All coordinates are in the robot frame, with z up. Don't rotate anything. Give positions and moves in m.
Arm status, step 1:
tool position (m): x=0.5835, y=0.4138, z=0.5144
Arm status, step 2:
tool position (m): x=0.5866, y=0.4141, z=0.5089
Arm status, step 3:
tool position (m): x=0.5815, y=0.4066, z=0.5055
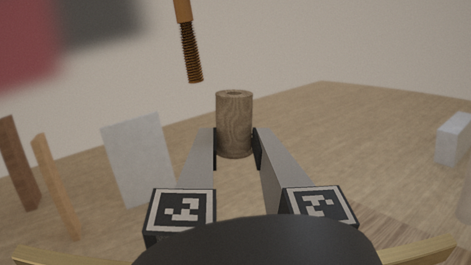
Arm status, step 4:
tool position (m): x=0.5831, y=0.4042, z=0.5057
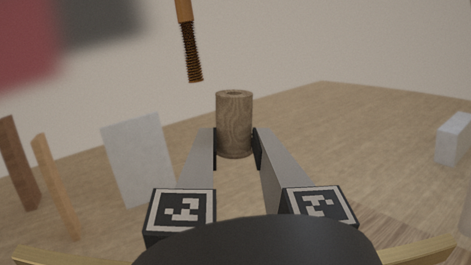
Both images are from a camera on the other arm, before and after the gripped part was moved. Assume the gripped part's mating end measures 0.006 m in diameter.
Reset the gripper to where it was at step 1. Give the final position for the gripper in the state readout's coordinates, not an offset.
x=0.5835, y=0.4138, z=0.5144
